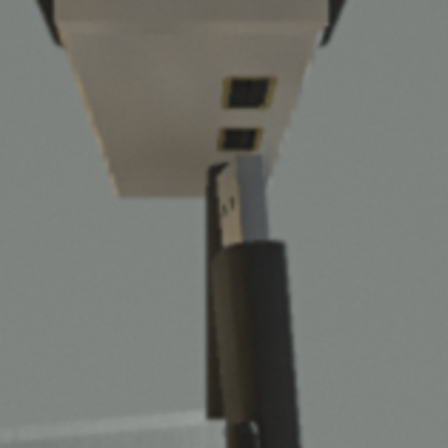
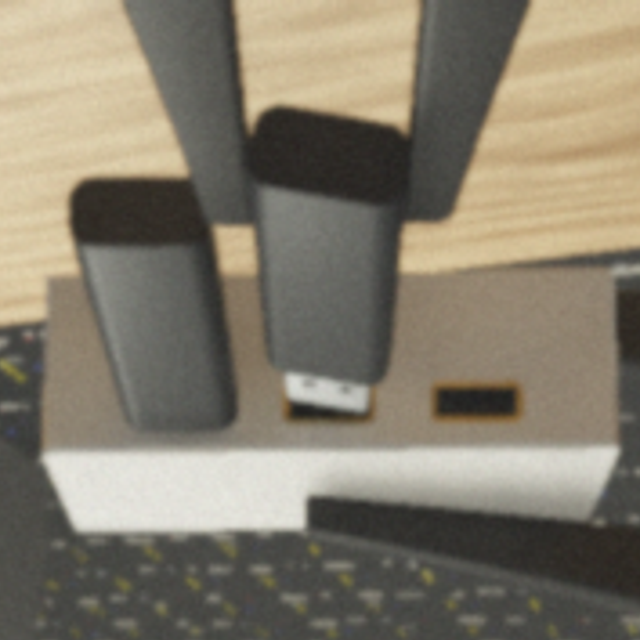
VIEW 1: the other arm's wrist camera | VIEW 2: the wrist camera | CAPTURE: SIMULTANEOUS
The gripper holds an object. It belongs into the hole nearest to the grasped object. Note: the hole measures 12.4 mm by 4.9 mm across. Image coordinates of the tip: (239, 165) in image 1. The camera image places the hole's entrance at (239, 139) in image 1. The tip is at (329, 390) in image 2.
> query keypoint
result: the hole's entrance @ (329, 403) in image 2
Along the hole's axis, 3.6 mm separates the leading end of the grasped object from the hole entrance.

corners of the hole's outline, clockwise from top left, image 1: (224, 128), (258, 128), (253, 150), (222, 150)
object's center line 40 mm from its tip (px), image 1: (262, 434)
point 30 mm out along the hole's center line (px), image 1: (237, 347)
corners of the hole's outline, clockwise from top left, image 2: (288, 388), (369, 387), (370, 418), (288, 419)
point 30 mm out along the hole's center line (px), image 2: (328, 272)
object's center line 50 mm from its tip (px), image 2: (328, 175)
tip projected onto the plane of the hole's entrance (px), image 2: (330, 403)
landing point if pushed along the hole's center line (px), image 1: (239, 139)
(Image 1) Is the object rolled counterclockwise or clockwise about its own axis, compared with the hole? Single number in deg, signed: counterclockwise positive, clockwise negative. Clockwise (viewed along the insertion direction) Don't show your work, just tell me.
-10
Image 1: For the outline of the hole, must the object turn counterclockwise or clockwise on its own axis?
counterclockwise
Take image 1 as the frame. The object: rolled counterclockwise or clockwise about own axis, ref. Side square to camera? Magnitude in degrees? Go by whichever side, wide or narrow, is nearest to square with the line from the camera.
clockwise, 14 degrees
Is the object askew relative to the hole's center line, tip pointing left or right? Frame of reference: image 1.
left
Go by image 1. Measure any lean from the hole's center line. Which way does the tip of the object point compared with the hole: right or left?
Left
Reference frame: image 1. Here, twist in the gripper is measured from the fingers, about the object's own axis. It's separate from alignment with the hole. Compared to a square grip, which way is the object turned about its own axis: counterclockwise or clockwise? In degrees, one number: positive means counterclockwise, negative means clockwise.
-10
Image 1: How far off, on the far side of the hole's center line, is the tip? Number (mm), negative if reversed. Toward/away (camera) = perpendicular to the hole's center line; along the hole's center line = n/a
-0.1
